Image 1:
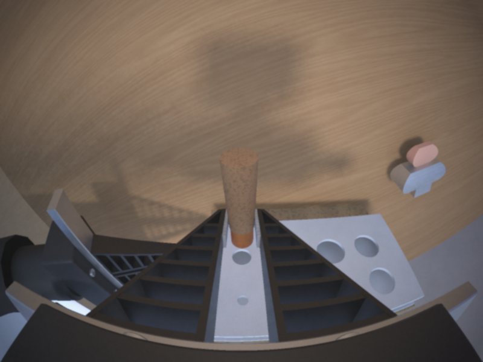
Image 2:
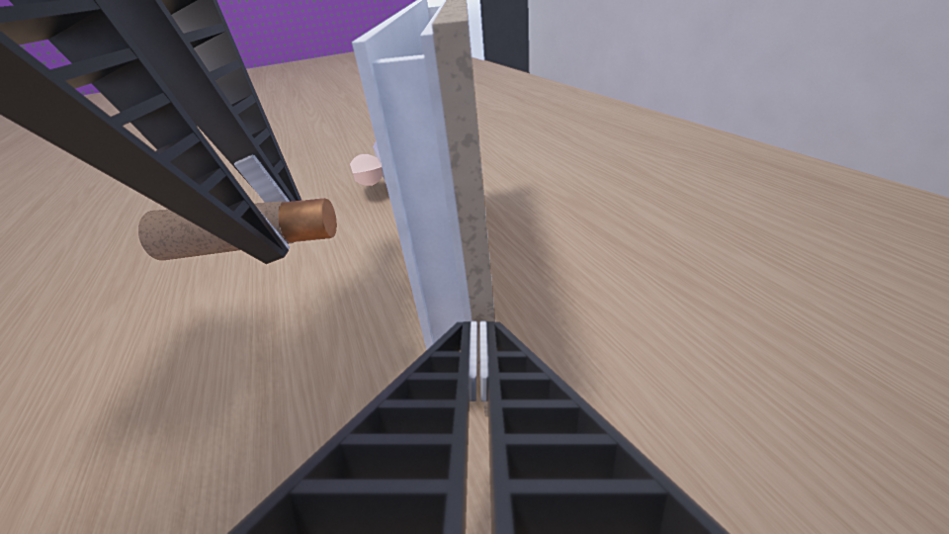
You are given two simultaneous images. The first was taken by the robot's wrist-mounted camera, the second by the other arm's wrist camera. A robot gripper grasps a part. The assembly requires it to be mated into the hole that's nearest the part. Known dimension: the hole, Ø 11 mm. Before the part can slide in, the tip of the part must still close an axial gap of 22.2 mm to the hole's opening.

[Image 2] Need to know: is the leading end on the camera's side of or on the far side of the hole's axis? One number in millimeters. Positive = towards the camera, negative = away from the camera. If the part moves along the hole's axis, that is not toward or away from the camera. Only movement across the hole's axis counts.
2.3
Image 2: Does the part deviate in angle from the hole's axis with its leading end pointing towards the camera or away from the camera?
Away
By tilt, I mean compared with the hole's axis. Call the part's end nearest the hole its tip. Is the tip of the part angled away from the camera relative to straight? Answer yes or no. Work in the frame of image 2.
yes
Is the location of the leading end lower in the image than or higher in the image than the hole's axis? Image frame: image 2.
Higher
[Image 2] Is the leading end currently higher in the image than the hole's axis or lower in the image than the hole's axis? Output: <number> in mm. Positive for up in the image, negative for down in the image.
4.5
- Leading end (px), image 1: (242, 240)
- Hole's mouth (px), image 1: (241, 256)
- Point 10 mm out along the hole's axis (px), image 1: (241, 246)
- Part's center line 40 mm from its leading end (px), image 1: (239, 168)
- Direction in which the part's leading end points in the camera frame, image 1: [0.03, 0.81, 0.59]
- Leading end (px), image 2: (329, 218)
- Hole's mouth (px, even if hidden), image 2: (417, 227)
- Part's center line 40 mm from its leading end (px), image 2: (177, 233)
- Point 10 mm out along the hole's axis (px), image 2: (380, 230)
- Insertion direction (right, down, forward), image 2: [1.00, -0.09, -0.03]
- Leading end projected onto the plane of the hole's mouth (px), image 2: (414, 210)
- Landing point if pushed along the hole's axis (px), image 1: (242, 264)
